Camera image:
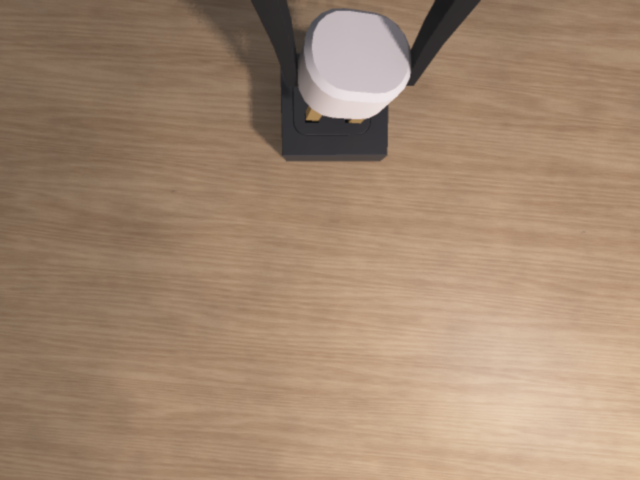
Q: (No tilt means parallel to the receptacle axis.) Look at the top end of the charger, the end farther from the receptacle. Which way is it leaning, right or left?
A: Right
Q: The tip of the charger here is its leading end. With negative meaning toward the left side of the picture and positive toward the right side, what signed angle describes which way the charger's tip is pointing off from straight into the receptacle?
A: -12°
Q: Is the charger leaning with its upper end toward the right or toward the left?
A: Its upper end is leaning toward the right.
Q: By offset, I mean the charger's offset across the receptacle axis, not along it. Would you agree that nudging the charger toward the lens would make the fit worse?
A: Yes
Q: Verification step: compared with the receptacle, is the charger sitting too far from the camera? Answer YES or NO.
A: NO
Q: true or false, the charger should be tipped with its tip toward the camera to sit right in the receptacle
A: false
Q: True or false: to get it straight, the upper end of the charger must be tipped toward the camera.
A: True
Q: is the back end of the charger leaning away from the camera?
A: yes
